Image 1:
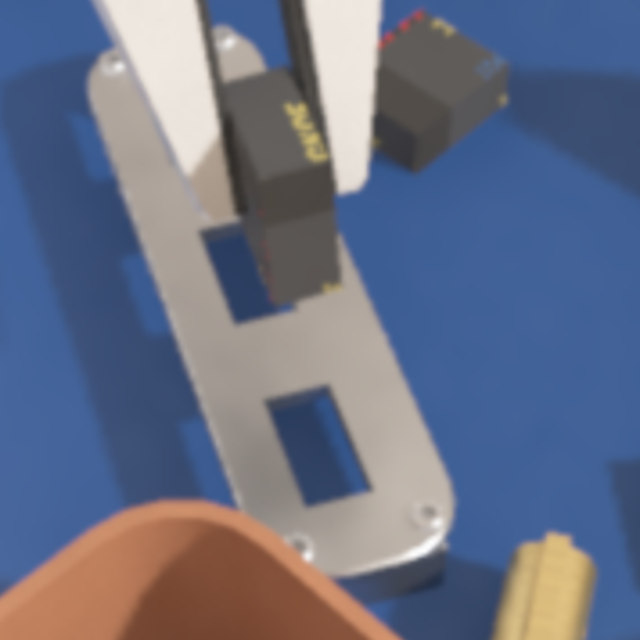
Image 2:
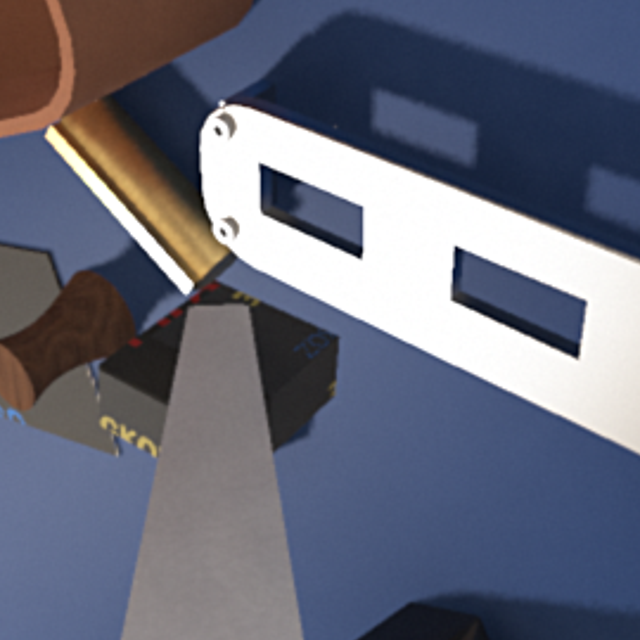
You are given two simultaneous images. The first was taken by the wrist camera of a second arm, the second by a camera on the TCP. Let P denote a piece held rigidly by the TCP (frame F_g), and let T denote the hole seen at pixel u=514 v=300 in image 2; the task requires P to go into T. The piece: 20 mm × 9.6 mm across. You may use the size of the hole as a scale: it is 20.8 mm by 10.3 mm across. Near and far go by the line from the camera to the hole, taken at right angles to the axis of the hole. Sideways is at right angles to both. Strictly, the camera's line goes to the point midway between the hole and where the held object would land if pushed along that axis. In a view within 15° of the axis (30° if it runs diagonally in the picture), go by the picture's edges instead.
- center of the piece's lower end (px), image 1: [288, 251]
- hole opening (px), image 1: [247, 269]
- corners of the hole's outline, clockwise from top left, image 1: [197, 230], [259, 215], [299, 310], [234, 326]
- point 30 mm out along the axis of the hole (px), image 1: [243, 127]
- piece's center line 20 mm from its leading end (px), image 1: [275, 141]
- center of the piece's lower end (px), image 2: [275, 335]
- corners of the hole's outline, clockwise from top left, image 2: [452, 242], [588, 300], [579, 361], [448, 301]
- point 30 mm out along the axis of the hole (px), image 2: [388, 421]
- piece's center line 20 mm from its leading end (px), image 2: [179, 414]
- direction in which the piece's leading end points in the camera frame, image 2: [0.58, -0.38, 0.72]
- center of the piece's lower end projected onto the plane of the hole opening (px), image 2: [388, 245]
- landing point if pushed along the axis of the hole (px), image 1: [288, 369]
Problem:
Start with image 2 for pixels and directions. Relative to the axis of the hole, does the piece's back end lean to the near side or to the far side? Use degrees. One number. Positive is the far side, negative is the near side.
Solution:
-6
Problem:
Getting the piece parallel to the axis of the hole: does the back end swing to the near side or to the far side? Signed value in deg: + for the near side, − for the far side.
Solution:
-6
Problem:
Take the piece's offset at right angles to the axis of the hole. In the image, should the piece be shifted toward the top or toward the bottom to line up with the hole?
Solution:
Toward the bottom
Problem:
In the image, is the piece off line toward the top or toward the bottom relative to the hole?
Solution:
Toward the top
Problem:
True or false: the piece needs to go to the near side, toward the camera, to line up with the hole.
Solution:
True
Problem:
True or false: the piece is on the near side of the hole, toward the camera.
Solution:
False
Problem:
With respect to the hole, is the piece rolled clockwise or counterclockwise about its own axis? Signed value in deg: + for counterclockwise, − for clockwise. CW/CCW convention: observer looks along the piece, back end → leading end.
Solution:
-1
